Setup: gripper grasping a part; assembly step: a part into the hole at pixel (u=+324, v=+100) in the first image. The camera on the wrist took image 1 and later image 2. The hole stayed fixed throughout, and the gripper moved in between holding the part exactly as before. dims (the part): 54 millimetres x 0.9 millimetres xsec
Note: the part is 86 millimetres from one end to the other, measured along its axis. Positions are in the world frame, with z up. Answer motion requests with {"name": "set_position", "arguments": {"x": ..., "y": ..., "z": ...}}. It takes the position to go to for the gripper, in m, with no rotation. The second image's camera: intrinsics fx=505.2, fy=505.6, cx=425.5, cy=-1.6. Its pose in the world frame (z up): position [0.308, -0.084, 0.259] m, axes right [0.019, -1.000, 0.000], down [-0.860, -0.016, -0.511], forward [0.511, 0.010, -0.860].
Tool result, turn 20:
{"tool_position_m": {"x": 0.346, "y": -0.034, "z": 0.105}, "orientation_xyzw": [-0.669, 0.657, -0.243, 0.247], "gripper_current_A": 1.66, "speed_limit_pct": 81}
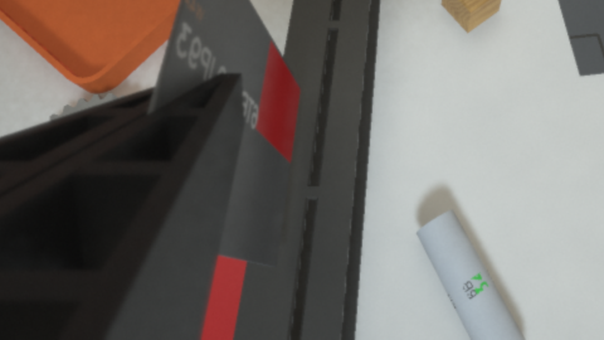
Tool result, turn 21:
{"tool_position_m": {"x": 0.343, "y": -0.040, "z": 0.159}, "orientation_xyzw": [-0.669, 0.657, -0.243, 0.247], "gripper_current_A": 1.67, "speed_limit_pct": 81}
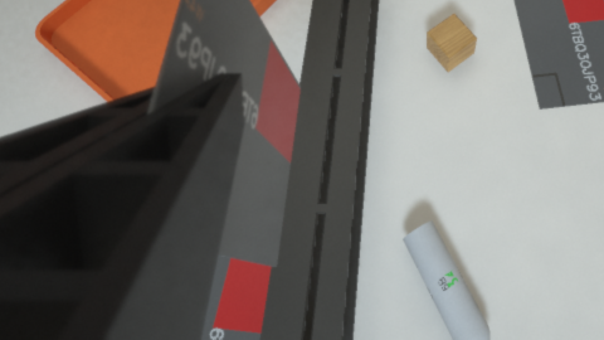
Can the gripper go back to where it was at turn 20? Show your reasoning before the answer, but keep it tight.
Now at {"x": 0.343, "y": -0.040, "z": 0.159}
Move by {"x": 0.003, "y": 0.006, "z": -0.054}
x: 0.343 + 0.003 = 0.346
y: -0.040 + 0.006 = -0.034
z: 0.159 - 0.054 = 0.105
So: {"name": "set_position", "arguments": {"x": 0.346, "y": -0.034, "z": 0.105}}
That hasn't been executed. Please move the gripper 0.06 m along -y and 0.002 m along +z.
{"name": "set_position", "arguments": {"x": 0.343, "y": -0.100, "z": 0.161}}
